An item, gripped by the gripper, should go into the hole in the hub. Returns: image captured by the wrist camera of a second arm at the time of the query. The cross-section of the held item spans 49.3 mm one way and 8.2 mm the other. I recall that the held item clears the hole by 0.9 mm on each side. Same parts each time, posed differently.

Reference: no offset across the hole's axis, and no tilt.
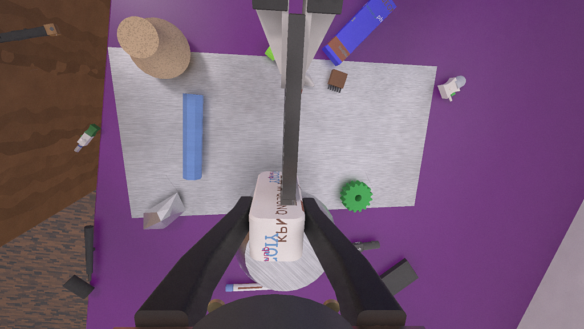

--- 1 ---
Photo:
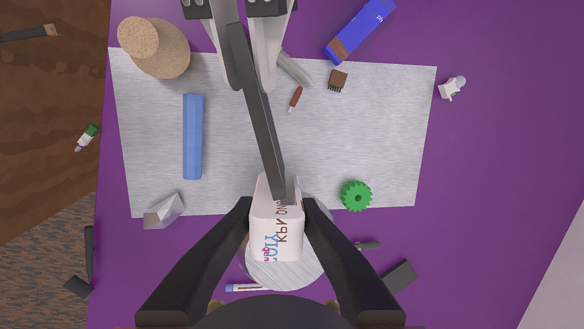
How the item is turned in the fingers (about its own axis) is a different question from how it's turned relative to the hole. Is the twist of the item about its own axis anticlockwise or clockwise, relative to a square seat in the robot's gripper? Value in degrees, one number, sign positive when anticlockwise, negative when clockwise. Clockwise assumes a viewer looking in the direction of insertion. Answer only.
22
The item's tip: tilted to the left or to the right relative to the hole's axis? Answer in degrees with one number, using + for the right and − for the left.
15
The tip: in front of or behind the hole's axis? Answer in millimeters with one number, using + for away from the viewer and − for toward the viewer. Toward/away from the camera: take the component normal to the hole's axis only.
3.5
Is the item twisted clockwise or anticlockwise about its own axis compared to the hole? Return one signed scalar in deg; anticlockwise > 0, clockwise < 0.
-1
